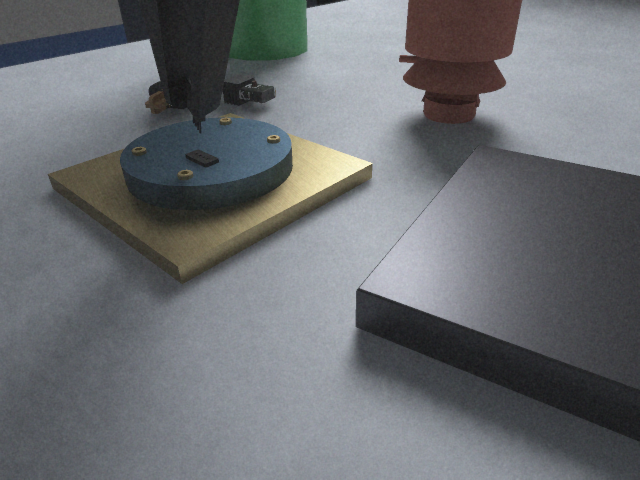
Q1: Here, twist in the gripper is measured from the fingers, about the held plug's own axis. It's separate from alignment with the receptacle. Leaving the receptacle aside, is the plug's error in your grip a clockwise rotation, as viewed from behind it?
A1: Yes

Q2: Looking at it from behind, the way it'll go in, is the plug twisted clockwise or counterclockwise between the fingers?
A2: clockwise

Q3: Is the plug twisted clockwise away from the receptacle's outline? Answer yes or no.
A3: Yes

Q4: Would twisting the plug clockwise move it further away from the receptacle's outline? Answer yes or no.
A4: Yes

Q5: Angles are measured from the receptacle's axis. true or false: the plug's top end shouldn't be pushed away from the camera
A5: false

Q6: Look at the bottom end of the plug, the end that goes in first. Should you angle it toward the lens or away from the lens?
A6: toward

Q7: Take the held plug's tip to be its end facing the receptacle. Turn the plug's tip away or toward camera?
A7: toward

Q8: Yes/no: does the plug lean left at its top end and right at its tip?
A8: no

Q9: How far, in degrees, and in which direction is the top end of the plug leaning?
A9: 6° to the right

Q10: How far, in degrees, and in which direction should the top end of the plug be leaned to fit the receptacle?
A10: 6° to the left
